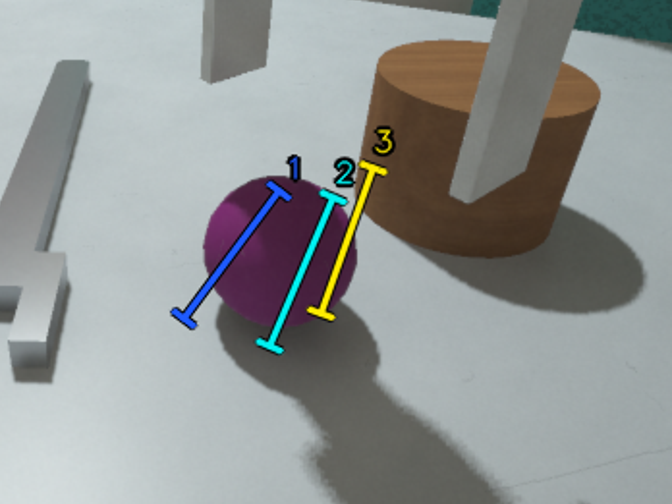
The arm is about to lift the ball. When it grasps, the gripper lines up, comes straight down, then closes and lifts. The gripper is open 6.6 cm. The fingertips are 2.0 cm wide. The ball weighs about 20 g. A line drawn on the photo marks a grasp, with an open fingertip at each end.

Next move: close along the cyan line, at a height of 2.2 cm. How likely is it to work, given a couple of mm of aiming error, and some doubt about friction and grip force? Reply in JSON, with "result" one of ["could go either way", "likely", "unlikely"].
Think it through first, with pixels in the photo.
Open fingertips: (269, 346) and (333, 197)
Way in: clear.
The fingers overlap it by 1.7 cm from their tips.
Width at the pads: 3.8 cm
Once gripped, the pads press on it about 10° from head-on.
Weight: about 20 g
Center of mass: (278, 250), 0.8 cm horizontally from the middle of where it's gripped
The pads can hold that.
Answer: {"result": "likely"}
